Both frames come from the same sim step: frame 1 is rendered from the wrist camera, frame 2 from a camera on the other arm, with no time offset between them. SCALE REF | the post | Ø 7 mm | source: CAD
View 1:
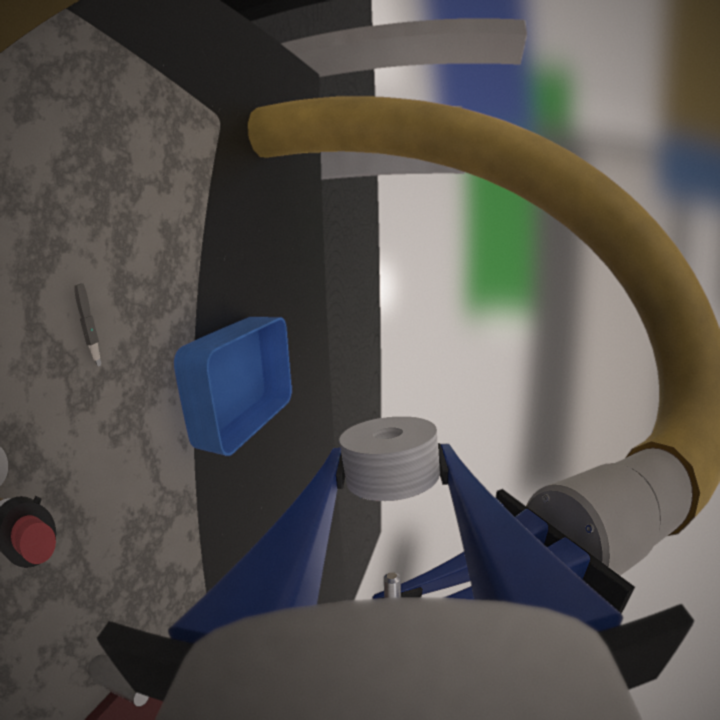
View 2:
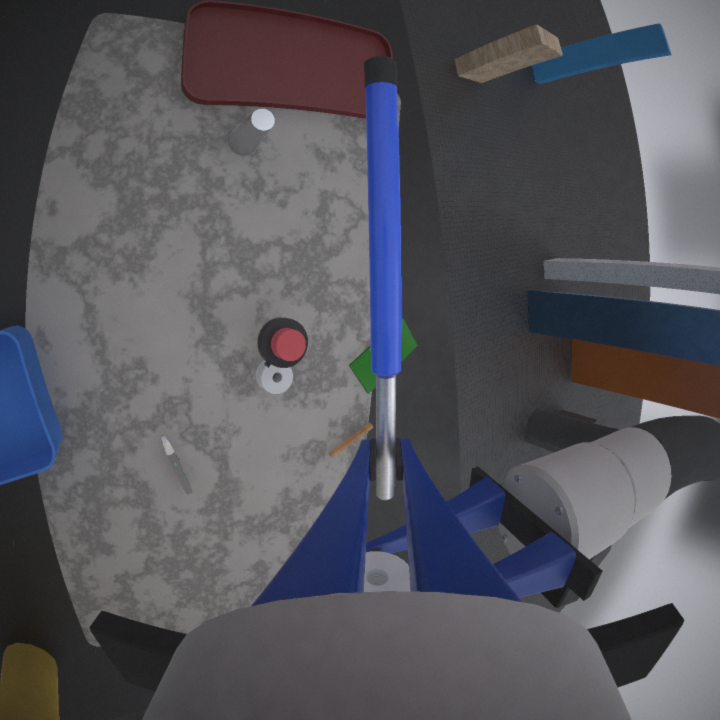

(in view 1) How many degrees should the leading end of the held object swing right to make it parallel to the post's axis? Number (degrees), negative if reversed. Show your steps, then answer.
Leading end at (393, 477)
10 mm back along its center line: (390, 452)
If it were straight, that would be at (392, 452)
The difference has a component of 2.1 px left
At about 2.88 px/mm, that's 2.1 / 2.88 = 0.7 mm
Its back end leans asin(0.7 / 10) = 4° that way, so its leading end points right
Answer: -4
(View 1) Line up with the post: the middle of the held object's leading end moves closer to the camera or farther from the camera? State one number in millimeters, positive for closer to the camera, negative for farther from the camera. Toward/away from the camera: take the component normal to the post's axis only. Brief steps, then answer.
View 1: leading end at (393, 477), post at (391, 575)
View 2: leading end at (377, 577), post at (385, 497)
Let g be the gap along the axis, d the offset away from view 1's camera, and s the offset to the right in view 1
s ≈ 1.5 mm
In view 1 it looks 35.3 mm out along the axis: 0.72 g + 0.7 d = 35.3
In view 2 it looks -2.9 mm across the axis (right is positive): -0.92 d + 0.39 s = -2.9
Solving: g = 45.3 mm, d = 3.8 mm
Answer: +3.8
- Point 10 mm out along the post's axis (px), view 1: (391, 558)
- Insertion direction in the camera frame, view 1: [0.06, 0.97, 0.21]
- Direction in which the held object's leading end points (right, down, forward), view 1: [0.13, 0.98, 0.18]
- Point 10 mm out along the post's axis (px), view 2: (384, 516)
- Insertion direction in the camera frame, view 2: [-0.02, -0.96, -0.29]
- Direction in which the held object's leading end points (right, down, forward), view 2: [0.03, -0.94, -0.35]
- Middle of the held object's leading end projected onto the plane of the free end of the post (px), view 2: (377, 501)
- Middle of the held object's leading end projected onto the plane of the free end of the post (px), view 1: (395, 569)
